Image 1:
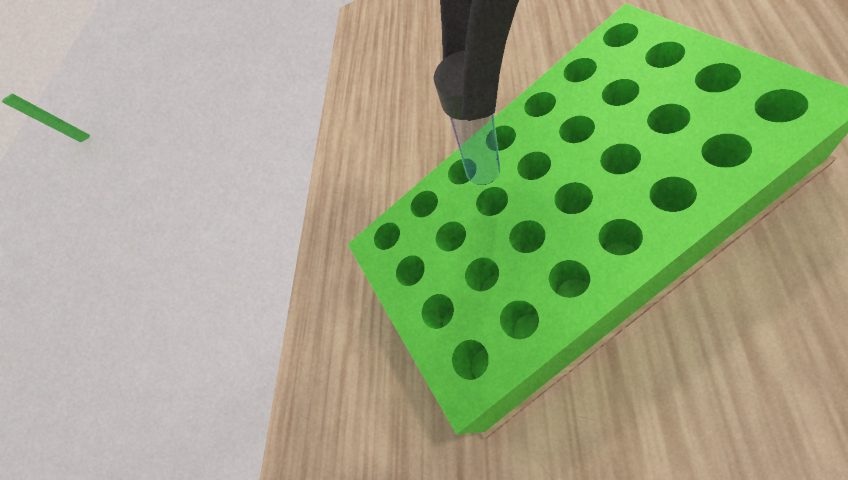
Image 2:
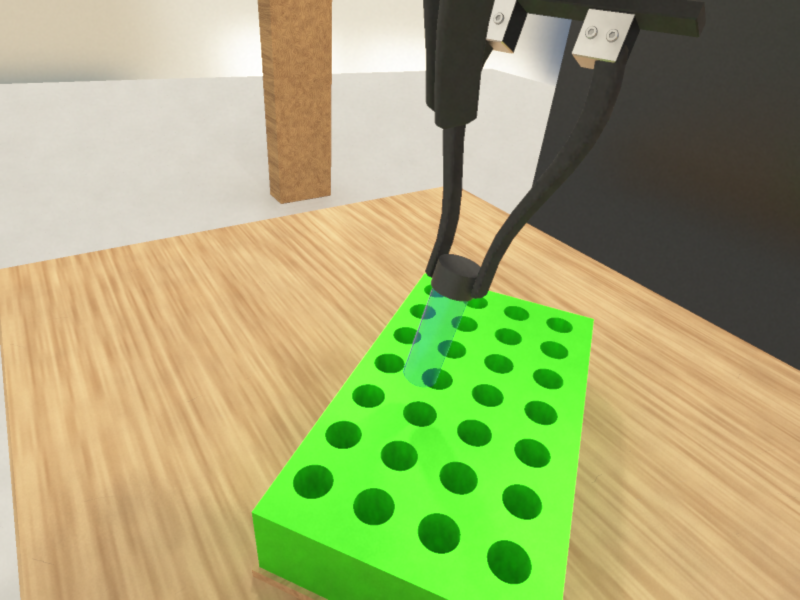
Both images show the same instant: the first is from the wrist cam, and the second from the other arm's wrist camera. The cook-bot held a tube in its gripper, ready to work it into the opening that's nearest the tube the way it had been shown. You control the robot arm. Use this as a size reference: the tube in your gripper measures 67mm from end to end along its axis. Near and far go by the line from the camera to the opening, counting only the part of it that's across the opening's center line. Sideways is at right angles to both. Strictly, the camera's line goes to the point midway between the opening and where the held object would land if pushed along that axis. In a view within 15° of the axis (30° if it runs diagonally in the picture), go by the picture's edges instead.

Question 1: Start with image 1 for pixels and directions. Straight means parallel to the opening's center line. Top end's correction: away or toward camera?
away
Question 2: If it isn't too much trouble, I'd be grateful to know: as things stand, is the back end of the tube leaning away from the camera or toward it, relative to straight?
Toward
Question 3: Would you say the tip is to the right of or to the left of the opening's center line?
right
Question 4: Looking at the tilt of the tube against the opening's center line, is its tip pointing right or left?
left
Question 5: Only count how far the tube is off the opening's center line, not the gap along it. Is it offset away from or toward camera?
Away
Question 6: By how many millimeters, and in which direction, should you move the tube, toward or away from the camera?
5.5 mm toward the camera
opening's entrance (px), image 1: [491, 201]
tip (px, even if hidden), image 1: [483, 170]
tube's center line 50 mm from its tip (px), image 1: [469, 104]
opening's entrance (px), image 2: [419, 413]
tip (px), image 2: [419, 376]
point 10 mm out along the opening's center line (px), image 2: [421, 400]
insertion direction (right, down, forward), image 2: [-0.08, 0.83, 0.55]
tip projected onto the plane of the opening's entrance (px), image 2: [415, 404]
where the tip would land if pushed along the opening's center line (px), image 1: [493, 190]
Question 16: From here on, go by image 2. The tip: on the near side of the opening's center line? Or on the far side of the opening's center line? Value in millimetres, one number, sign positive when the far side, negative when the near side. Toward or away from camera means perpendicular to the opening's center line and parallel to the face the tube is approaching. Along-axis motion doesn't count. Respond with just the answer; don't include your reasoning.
5.9
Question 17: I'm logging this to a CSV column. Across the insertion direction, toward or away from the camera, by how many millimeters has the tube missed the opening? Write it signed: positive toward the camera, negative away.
-5.9
